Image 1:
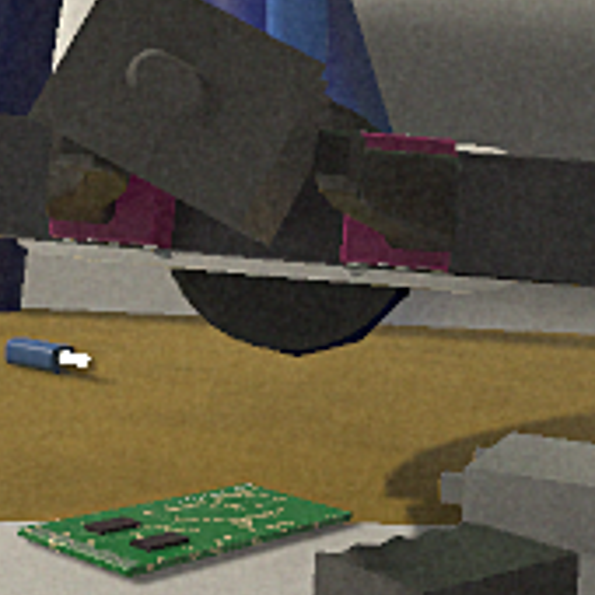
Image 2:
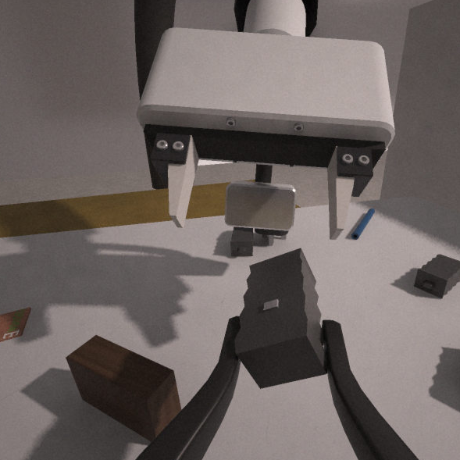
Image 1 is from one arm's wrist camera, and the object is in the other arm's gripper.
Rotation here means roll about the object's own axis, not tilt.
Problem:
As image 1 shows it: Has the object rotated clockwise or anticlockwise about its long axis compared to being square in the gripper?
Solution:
clockwise
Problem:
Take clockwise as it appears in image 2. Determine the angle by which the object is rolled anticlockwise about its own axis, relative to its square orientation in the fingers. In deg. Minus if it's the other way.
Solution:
24
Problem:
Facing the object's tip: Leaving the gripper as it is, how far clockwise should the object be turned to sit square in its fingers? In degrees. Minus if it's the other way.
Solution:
-24
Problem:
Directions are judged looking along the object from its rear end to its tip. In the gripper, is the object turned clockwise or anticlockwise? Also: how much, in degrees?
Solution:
anticlockwise, 24 degrees
